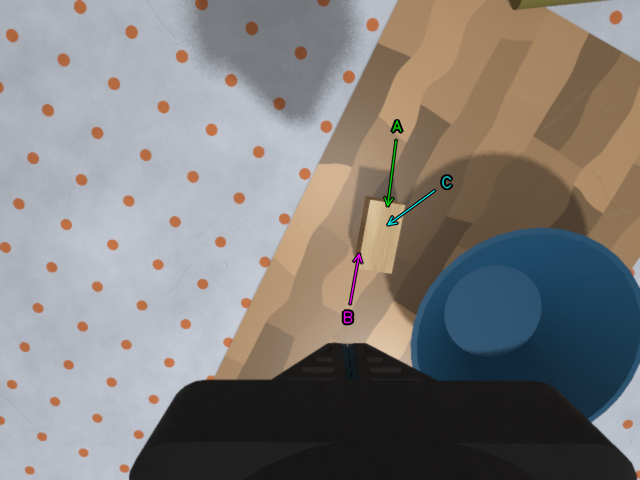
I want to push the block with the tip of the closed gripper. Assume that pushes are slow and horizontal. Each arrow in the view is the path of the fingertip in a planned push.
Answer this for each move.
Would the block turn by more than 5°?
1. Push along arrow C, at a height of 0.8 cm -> Yes.
